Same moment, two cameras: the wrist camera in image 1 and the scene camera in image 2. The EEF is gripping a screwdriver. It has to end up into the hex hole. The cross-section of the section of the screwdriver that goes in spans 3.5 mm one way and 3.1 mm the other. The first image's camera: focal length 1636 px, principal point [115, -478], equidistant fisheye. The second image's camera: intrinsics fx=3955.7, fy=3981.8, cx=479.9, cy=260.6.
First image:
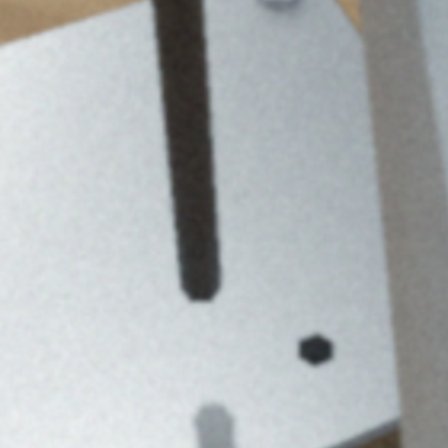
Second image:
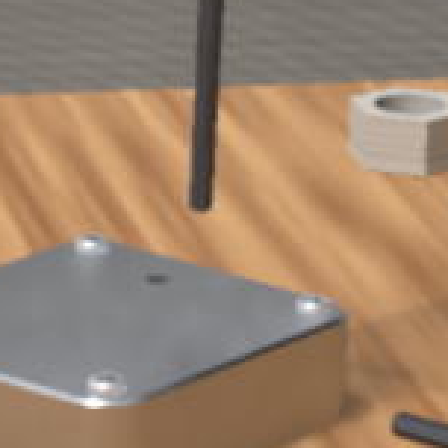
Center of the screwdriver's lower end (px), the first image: [201, 288]
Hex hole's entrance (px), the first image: [316, 350]
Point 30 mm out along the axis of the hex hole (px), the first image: [335, 150]
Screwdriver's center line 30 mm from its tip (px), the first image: [182, 60]
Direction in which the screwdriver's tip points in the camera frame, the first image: [0.08, 0.85, 0.53]
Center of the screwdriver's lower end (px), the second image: [200, 208]
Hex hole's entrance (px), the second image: [157, 279]
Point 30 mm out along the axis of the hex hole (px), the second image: [160, 80]
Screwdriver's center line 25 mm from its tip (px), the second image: [209, 40]
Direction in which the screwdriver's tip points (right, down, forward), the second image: [-0.07, 0.94, 0.33]
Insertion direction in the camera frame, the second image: [-0.04, 0.95, 0.31]
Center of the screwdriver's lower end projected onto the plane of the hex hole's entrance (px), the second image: [198, 298]
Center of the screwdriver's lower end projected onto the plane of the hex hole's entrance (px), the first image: [201, 368]

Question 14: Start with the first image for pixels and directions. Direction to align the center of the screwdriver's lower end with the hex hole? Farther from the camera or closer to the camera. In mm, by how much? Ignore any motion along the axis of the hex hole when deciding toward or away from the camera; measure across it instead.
Farther, 2 mm

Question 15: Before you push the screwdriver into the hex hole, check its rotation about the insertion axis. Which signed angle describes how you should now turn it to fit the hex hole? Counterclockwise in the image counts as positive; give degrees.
+23°

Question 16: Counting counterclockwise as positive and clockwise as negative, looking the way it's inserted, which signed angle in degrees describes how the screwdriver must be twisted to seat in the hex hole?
23°

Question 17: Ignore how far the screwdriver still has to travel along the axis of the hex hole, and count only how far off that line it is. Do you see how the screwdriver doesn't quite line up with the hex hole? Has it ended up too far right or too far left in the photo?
It's ended up too far left.

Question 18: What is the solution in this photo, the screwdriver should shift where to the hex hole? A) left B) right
B

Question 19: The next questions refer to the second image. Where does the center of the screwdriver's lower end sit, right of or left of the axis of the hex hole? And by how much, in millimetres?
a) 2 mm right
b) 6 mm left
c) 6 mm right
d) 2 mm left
c

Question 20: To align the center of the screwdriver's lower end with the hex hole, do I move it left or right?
Left
